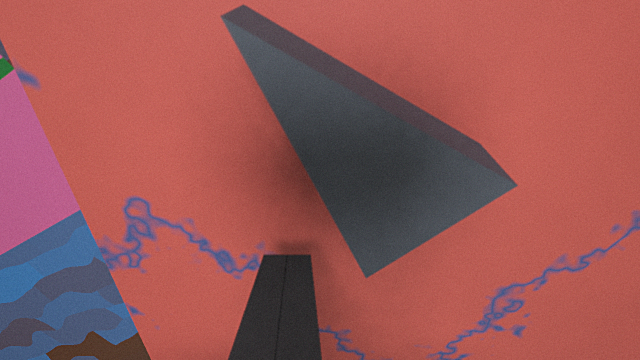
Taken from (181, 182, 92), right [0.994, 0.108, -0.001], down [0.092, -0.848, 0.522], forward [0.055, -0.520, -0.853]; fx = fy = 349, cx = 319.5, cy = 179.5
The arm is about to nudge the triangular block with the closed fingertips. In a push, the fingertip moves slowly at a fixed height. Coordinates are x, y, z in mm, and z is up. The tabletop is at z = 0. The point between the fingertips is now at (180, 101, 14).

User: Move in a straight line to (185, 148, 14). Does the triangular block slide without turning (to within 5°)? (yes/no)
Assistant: no
